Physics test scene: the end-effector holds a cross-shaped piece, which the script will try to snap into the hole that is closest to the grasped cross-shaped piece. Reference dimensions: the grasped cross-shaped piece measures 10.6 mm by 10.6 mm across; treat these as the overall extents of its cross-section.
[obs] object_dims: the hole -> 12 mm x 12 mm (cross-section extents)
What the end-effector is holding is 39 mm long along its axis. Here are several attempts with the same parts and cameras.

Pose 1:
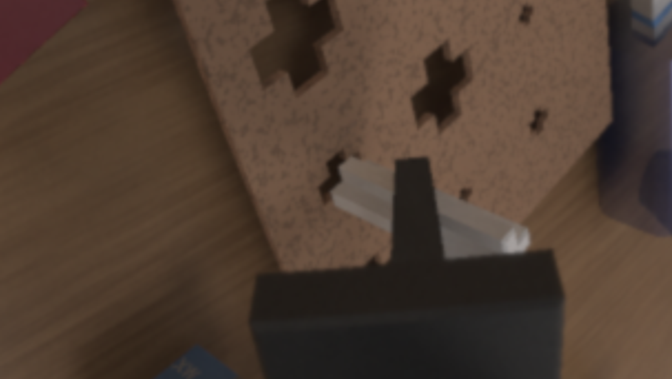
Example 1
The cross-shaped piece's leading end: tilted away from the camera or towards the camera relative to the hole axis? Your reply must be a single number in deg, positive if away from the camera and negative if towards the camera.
0.0
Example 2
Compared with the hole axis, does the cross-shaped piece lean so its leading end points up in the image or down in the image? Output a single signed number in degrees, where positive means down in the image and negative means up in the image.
0.0
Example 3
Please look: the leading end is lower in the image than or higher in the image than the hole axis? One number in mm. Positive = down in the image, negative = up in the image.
-0.1
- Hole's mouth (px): (341, 178)
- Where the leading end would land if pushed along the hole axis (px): (340, 177)
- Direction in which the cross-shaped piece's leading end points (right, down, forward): [-0.73, -0.30, 0.61]

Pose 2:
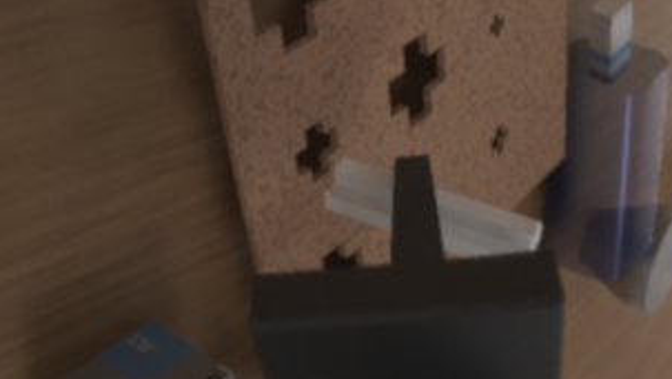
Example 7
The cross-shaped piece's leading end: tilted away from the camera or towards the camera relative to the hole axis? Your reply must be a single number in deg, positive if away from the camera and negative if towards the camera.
-18.9
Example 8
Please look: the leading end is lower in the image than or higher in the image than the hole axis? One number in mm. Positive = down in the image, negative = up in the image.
+4.4
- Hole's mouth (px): (317, 151)
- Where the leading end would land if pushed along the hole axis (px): (309, 172)
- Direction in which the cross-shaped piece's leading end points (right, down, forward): [-0.92, -0.30, 0.27]

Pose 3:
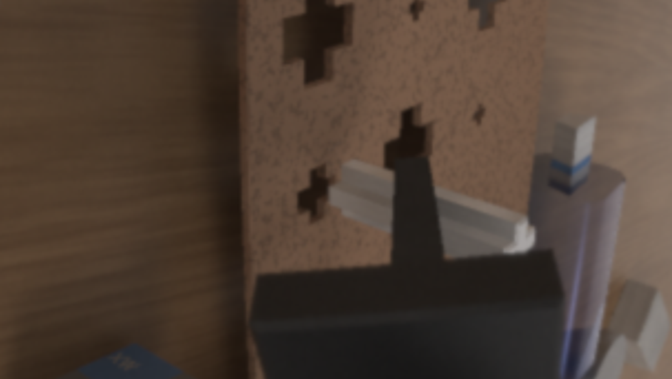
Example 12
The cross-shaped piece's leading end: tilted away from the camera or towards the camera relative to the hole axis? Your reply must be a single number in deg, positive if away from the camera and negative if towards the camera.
+1.9
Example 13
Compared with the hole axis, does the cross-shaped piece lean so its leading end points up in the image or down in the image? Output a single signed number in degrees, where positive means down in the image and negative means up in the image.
-1.1
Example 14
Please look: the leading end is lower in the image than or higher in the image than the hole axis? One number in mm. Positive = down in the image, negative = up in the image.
-3.3
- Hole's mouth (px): (317, 194)
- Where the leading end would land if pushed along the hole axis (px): (321, 178)
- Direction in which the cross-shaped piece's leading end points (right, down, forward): [-0.79, -0.25, 0.56]

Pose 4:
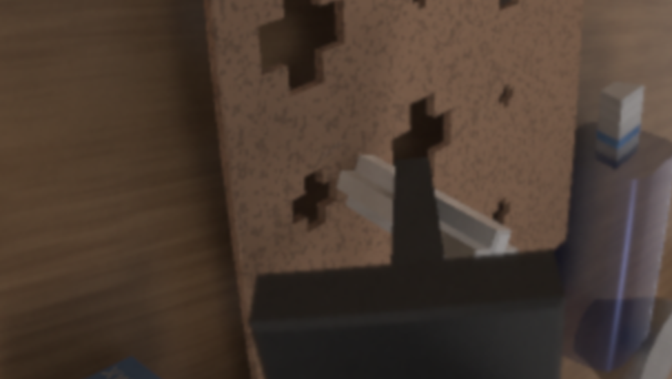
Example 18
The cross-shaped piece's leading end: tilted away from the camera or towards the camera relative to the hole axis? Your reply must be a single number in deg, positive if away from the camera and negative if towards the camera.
+9.4
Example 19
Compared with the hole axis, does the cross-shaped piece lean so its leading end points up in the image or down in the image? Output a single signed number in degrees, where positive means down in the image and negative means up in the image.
-6.6
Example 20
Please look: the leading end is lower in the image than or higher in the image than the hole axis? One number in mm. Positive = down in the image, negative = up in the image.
-6.9
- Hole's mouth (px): (315, 200)
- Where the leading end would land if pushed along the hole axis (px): (353, 177)
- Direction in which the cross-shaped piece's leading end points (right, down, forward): [-0.60, -0.32, 0.73]

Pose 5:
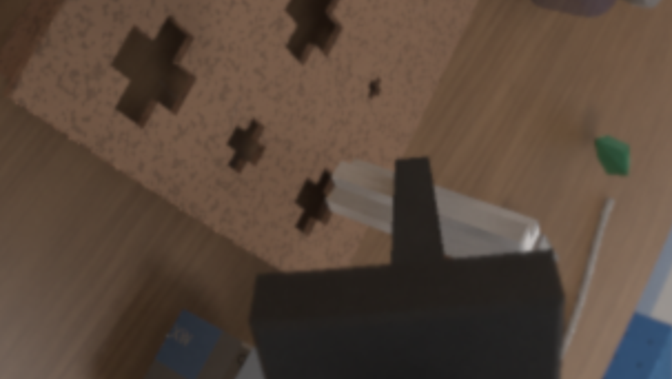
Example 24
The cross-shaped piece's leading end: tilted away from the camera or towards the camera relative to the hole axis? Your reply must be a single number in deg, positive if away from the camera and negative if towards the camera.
-6.6
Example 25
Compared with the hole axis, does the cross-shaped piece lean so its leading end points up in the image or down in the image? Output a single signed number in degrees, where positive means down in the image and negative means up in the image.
-0.1
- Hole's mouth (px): (246, 145)
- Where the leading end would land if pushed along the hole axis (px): (232, 144)
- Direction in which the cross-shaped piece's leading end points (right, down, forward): [-0.85, -0.28, 0.44]

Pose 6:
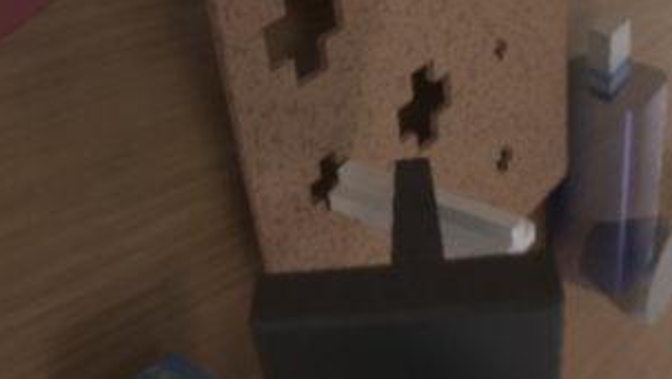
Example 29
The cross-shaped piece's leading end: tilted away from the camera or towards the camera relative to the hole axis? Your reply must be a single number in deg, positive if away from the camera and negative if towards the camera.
0.0
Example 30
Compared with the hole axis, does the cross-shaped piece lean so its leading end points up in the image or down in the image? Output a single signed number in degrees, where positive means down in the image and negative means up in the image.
0.0
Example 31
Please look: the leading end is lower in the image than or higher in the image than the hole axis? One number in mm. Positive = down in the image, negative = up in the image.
0.0
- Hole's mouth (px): (330, 181)
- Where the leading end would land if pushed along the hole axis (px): (330, 181)
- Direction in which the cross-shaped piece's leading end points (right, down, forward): [-0.79, -0.25, 0.56]

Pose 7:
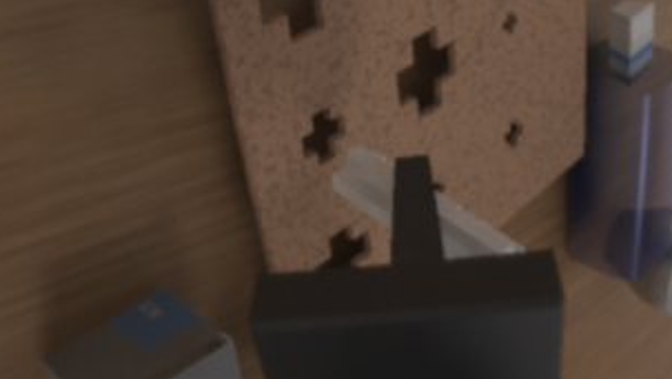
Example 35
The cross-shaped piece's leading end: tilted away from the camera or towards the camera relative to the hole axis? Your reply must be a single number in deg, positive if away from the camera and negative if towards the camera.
-3.0
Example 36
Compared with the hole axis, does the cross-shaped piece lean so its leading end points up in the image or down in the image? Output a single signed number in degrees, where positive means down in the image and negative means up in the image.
-8.5
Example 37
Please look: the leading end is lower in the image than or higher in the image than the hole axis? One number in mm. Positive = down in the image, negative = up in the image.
+3.8
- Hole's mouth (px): (324, 136)
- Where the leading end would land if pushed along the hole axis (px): (311, 151)
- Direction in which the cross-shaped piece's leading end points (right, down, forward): [-0.69, -0.44, 0.58]
